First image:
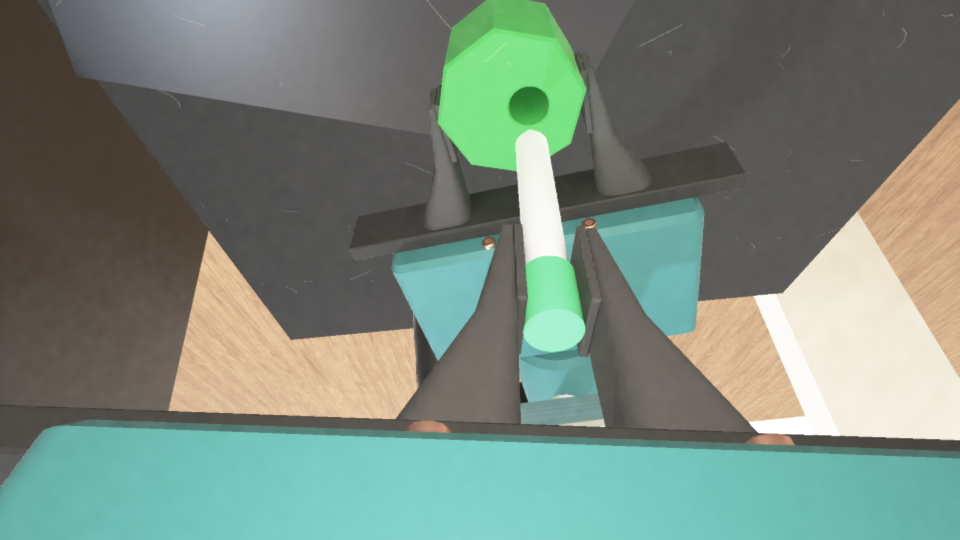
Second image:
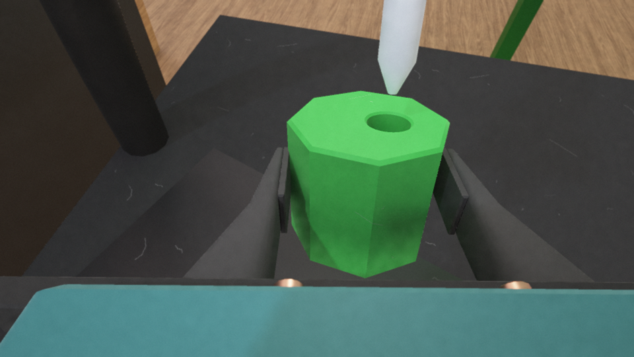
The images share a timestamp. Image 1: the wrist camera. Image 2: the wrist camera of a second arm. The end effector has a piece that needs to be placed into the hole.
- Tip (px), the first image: [529, 133]
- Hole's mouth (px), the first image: [529, 107]
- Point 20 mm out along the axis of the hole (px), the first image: [533, 140]
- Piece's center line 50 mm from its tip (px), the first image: [543, 248]
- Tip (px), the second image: [392, 93]
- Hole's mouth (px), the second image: [388, 121]
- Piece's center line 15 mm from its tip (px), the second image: [402, 21]
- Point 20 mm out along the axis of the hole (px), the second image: [400, 36]
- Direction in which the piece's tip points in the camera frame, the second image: [0.00, 0.82, 0.58]
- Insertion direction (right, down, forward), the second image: [0.00, 0.82, 0.58]
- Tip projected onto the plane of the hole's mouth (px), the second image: [387, 127]
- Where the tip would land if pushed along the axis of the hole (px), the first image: [528, 119]

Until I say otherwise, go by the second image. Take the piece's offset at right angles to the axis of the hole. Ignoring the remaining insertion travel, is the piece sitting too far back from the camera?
No.
